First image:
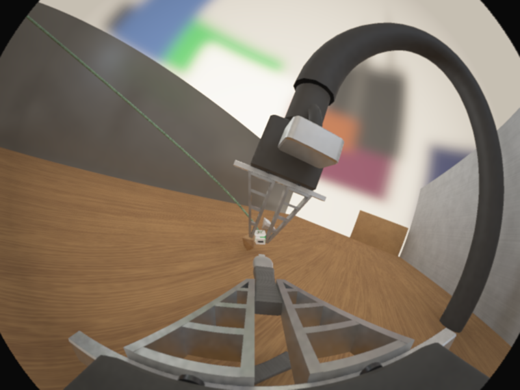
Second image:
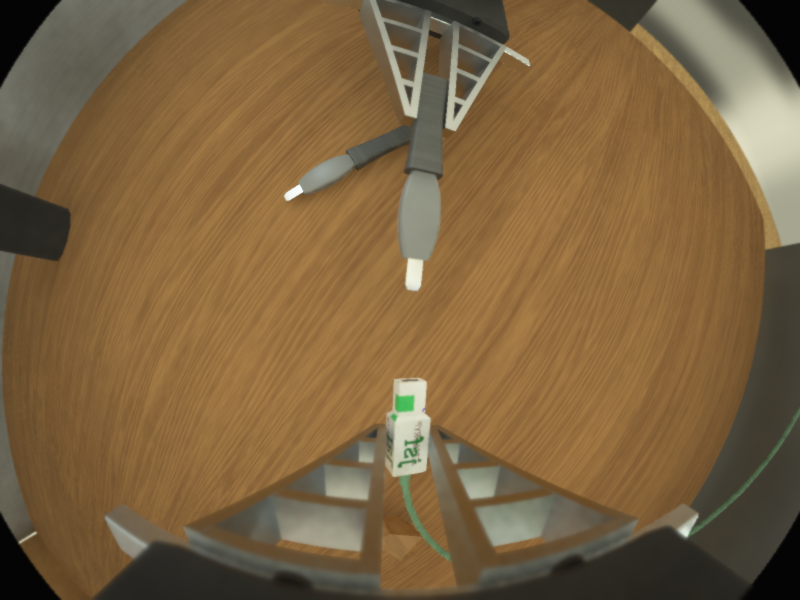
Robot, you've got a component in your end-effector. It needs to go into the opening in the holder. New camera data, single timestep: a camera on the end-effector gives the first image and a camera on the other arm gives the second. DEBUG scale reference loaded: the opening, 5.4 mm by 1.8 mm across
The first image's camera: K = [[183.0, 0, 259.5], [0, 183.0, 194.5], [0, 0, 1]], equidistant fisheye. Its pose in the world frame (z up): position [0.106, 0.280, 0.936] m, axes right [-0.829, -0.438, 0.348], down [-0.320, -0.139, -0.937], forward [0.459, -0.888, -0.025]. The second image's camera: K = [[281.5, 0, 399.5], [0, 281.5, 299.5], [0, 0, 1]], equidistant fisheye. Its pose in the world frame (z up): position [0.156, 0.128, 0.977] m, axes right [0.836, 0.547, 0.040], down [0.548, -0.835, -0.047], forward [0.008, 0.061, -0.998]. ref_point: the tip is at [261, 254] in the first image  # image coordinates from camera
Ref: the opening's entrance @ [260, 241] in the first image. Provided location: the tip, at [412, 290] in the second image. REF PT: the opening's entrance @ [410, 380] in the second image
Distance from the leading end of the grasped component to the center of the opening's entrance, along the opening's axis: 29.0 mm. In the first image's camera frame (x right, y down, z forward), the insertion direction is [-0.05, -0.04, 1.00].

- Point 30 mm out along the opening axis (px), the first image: [262, 251]
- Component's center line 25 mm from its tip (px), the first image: [262, 264]
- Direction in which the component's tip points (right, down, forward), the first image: [-0.02, 0.05, 1.00]
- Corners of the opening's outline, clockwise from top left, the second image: [401, 380], [416, 379], [419, 380], [403, 381]
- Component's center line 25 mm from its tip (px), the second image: [419, 215]
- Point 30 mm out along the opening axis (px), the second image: [414, 286]
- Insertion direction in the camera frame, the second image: [-0.04, 1.00, -0.05]
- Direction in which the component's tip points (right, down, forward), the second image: [-0.10, 0.99, 0.03]
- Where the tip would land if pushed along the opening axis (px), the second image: [407, 378]
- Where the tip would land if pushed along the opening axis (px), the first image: [260, 244]

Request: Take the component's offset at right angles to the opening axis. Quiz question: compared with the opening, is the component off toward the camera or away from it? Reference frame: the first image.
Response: Away from it

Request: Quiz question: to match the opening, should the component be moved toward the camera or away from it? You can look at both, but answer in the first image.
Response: Toward it

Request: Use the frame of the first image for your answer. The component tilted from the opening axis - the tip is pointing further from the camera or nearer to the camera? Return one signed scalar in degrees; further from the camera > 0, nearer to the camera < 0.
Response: 6

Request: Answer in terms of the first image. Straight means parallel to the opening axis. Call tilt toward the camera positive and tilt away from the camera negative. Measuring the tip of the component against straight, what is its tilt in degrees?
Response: -6°

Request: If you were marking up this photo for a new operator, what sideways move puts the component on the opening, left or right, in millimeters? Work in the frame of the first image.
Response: Right, 1.1 mm

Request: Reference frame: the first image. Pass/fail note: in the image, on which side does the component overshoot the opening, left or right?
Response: Left
